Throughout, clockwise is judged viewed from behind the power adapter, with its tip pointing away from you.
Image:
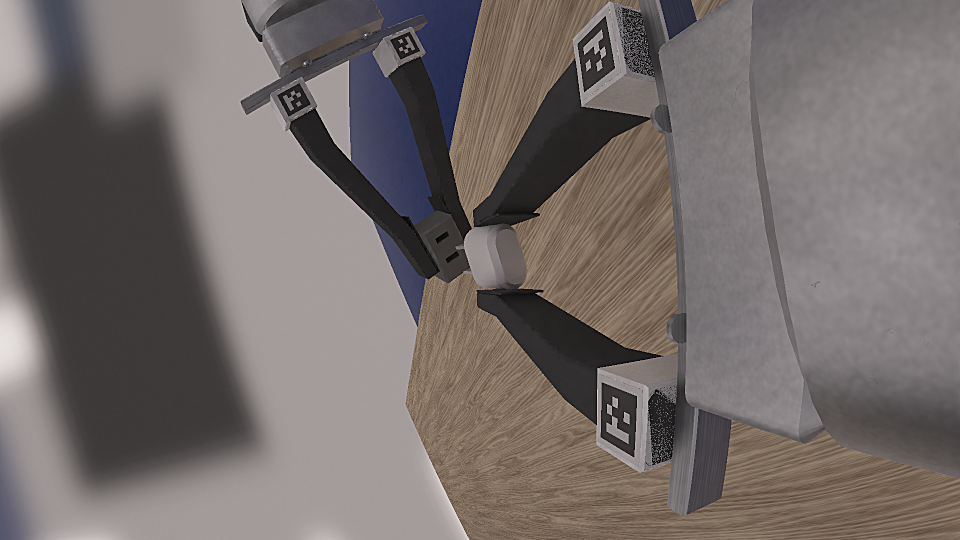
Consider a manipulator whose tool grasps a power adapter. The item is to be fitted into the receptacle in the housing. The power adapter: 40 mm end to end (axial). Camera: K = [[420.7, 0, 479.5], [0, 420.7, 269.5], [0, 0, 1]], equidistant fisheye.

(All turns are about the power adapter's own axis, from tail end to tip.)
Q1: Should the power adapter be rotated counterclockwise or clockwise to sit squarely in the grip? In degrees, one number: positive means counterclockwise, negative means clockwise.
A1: -18
